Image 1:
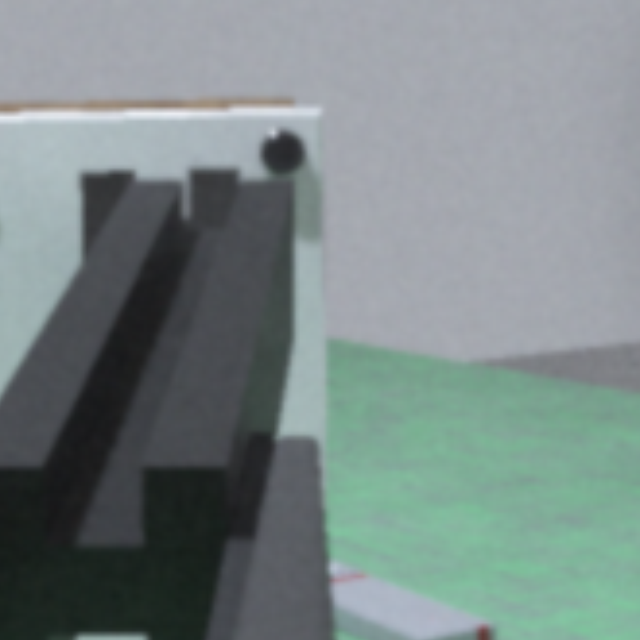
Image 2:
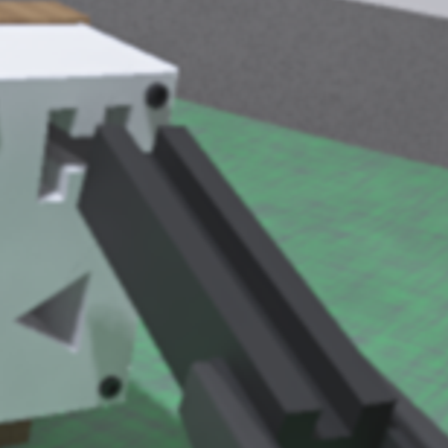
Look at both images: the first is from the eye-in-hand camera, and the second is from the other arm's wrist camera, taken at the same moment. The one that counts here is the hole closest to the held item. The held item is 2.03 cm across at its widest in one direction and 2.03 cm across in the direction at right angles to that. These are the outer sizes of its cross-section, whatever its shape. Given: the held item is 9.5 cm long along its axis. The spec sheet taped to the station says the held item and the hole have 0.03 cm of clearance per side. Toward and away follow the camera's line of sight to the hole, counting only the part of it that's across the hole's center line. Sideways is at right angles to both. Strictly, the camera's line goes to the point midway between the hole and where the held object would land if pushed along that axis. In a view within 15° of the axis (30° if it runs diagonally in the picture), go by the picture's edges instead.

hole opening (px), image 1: [162, 249]
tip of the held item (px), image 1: [214, 257]
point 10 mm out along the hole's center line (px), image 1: [167, 255]
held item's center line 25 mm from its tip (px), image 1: [193, 316]
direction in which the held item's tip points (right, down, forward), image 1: [0.00, -0.17, 0.99]
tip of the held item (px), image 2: [130, 166]
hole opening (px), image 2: [85, 153]
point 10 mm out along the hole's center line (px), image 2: [109, 167]
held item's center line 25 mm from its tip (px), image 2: [172, 228]
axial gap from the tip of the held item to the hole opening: 9 mm
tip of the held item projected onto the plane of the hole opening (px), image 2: [108, 153]
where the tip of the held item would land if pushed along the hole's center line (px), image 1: [208, 251]
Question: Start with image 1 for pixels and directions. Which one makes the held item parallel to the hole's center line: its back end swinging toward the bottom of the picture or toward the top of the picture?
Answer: up
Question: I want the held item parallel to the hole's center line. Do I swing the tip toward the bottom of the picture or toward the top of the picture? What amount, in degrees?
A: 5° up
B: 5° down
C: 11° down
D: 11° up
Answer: C
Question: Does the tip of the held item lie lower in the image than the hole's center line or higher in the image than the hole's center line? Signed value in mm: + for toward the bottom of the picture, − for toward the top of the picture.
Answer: 0
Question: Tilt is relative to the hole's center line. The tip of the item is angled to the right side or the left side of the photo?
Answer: It is angled to the right side.
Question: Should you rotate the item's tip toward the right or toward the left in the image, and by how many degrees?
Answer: Toward the left, 11°
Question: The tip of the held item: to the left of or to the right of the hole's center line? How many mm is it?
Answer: 6 mm right
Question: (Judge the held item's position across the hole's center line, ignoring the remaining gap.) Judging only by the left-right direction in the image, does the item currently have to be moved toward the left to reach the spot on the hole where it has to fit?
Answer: Yes
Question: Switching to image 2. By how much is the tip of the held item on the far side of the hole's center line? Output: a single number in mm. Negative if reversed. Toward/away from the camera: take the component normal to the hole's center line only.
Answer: 5
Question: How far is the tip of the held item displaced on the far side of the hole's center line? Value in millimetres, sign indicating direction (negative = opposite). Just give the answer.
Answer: 5
